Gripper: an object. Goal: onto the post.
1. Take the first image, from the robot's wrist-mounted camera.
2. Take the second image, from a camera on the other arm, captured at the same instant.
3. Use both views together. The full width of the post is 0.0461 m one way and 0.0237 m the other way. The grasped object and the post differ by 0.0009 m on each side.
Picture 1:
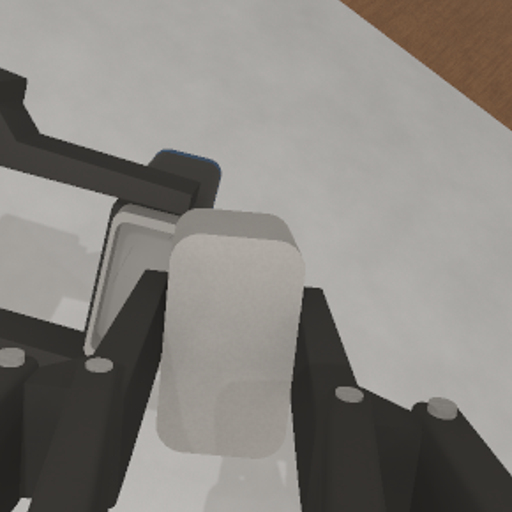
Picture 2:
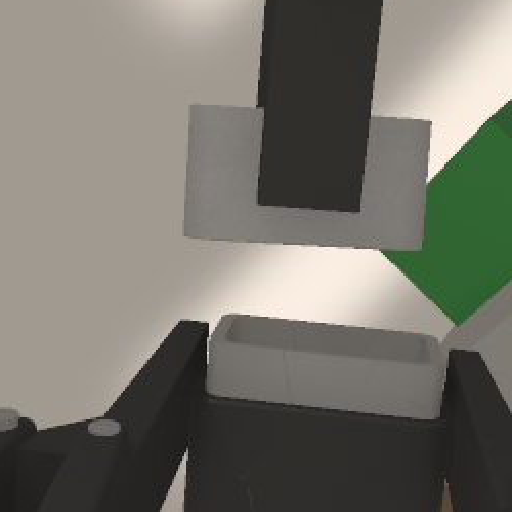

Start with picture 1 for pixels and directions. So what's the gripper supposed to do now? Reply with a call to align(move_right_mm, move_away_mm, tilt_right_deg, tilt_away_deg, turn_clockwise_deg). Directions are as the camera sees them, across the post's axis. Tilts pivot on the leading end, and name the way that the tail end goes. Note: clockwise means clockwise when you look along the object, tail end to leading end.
align(-24.1, 9.8, -4, 2, 9)
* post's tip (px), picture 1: (137, 295)
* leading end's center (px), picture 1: (225, 307)
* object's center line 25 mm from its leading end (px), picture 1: (228, 344)
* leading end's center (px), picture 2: (299, 238)
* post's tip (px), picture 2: (328, 338)
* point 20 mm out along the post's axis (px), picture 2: (337, 241)
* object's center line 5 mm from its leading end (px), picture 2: (301, 216)
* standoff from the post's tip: 15.9 mm
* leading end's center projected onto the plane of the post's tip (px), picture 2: (293, 305)
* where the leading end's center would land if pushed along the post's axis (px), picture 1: (228, 288)
